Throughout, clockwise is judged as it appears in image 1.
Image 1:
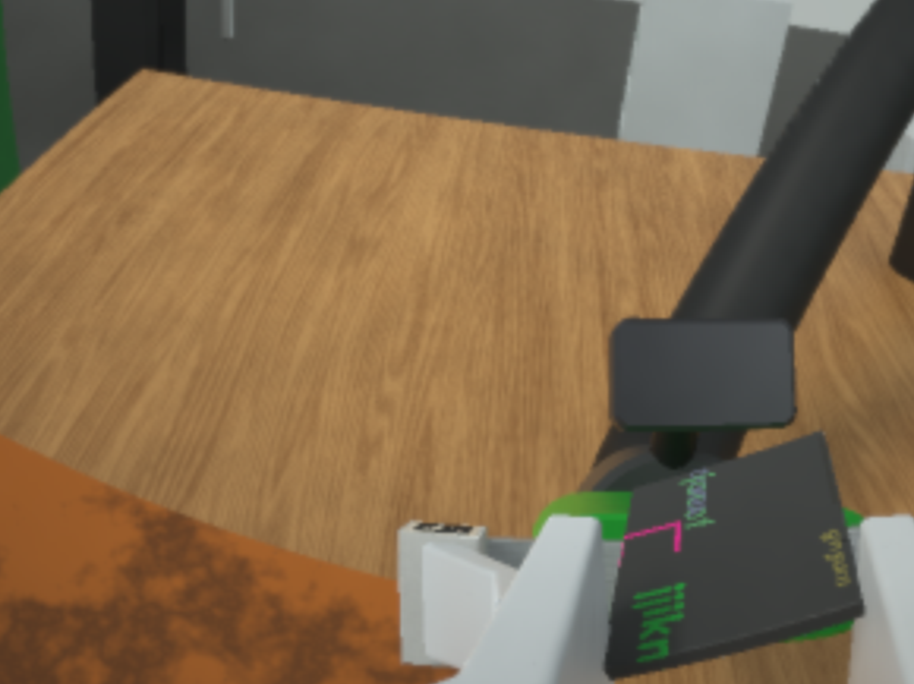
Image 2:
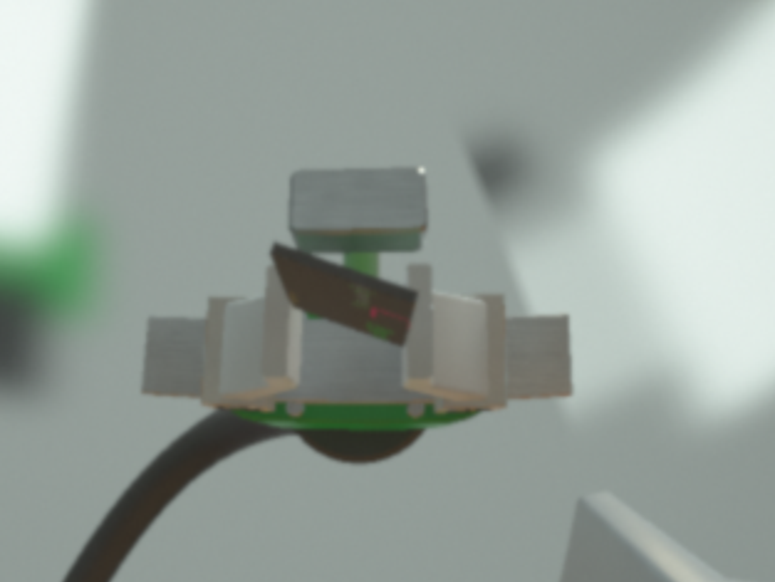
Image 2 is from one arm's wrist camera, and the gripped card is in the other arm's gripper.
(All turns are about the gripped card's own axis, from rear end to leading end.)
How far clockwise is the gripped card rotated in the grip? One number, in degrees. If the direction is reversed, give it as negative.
-20
